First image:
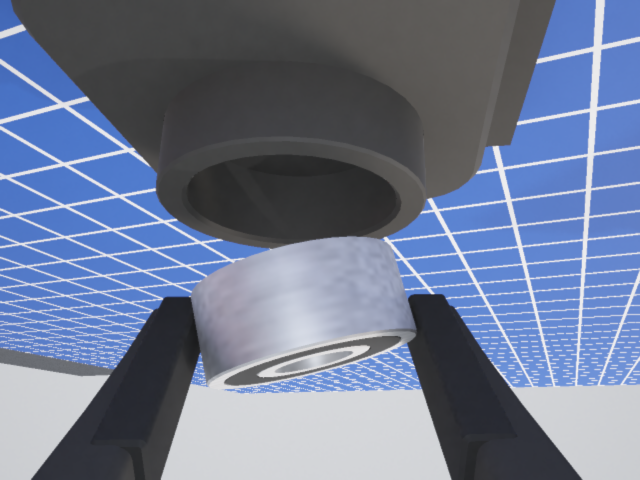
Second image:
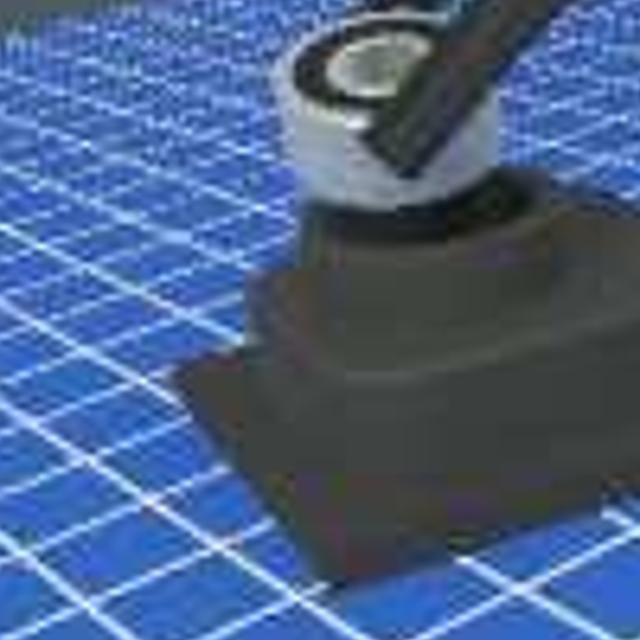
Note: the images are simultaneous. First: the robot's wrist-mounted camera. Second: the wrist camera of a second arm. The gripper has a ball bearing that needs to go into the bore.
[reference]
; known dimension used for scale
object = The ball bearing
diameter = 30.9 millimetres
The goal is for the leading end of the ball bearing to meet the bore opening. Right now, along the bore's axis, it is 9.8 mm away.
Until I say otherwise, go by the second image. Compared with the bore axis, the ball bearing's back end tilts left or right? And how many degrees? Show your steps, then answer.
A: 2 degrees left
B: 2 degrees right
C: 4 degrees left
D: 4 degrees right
Leading end at [394, 147]
10 mm back along its center line: [387, 83]
If it were straight, that would be at [384, 77]
The difference has a component of 2.1 px right
At about 7.17 px/mm, that's 2.1 / 7.17 = 0.3 mm
Its back end leans asin(0.3 / 10) = 2° that way, so its leading end points left
So: B
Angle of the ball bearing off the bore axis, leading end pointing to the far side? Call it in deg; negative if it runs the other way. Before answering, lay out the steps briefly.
If it were straight, the ball bearing would be seen about 74° from end-on
It's seen about 59° from end-on
Its back end leans 74 - 59 = 15° to the near side, so its leading end points to the far side
So: +15
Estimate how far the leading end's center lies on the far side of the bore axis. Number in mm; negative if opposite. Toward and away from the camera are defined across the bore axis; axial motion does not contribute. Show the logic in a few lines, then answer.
The second image: leading end at [394, 147], bore at [430, 206]
The first image: leading end at [293, 277], bore at [292, 207]
Let g be the gap along the axis, d the offset away from the second image's camera, and s the offset to the right in the second image
s ≈ -3.9 mm
In the second image it looks 8.9 mm out along the axis: 0.95 g + 0.31 d = 8.9
In the first image it looks 0.7 mm across the axis (right is positive): -0.99 d + 0.13 s = 0.7
Solving: g = 9.8 mm, d = -1.2 mm
So: -1.2
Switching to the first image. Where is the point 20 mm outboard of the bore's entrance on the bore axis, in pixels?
[287, 339]
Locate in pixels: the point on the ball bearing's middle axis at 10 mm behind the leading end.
[309, 341]
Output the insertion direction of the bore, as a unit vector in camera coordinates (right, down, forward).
[0.02, -0.94, 0.34]
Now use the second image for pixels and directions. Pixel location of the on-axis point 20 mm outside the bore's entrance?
[411, 69]
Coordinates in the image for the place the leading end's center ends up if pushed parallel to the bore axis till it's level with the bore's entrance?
[404, 212]
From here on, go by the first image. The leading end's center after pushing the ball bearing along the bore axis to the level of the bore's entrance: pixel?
[295, 217]
